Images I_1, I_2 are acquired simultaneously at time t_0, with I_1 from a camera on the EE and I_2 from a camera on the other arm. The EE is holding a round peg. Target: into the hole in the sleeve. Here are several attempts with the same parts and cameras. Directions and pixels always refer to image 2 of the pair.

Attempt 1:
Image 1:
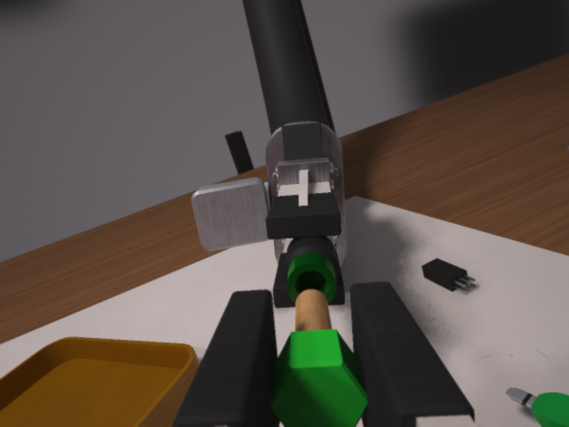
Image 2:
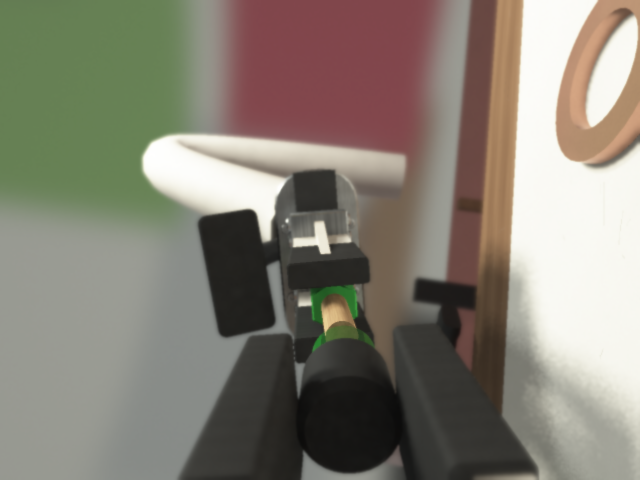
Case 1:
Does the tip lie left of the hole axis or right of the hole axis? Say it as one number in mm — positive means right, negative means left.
-0.1
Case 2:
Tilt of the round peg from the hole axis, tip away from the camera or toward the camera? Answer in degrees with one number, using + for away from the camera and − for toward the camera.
-2
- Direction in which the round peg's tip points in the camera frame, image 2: [0.04, 0.13, -0.99]
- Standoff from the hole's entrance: 10.7 mm

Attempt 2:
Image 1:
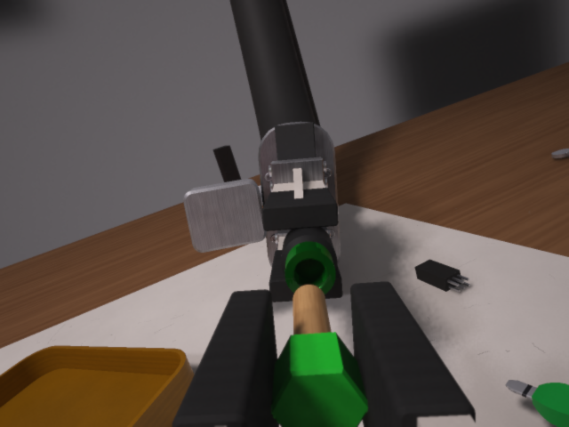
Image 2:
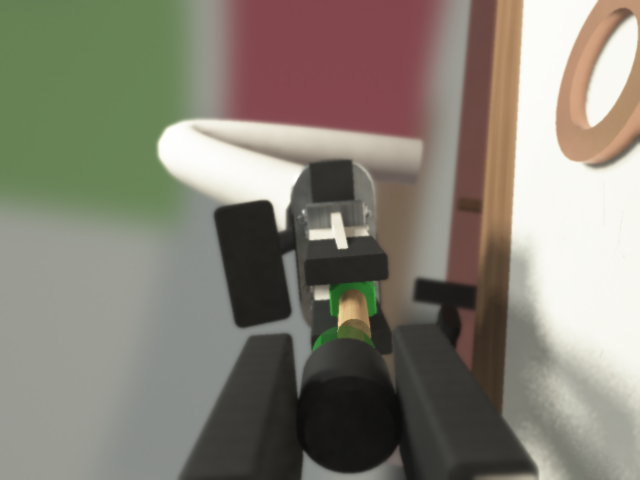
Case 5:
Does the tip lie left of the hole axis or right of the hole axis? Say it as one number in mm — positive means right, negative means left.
2.9
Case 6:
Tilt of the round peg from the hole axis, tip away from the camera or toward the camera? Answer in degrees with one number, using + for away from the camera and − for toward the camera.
-1
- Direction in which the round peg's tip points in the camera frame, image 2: [-0.06, 0.15, -0.99]
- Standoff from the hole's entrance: 9.5 mm

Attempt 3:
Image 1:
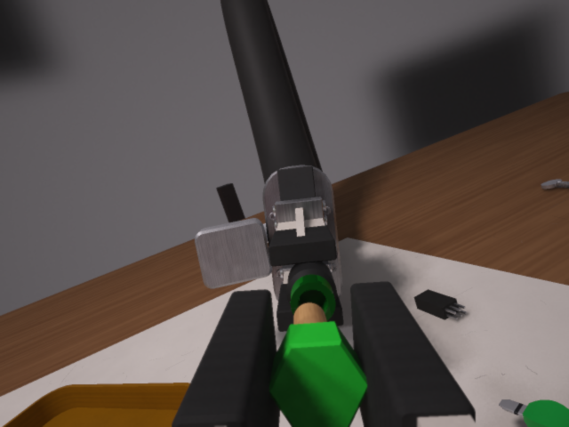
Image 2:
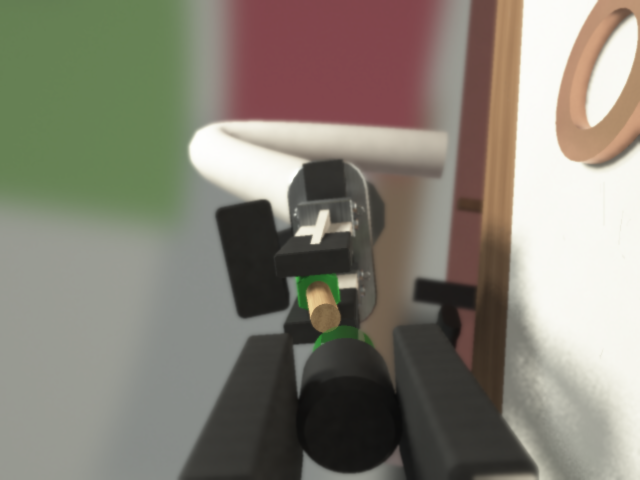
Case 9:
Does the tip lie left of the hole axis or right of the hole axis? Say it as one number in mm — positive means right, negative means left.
-4.2
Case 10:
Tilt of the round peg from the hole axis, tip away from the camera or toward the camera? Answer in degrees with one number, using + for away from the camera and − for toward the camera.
-1
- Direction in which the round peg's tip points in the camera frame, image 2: [0.08, 0.13, -0.99]
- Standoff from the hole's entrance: 21.4 mm
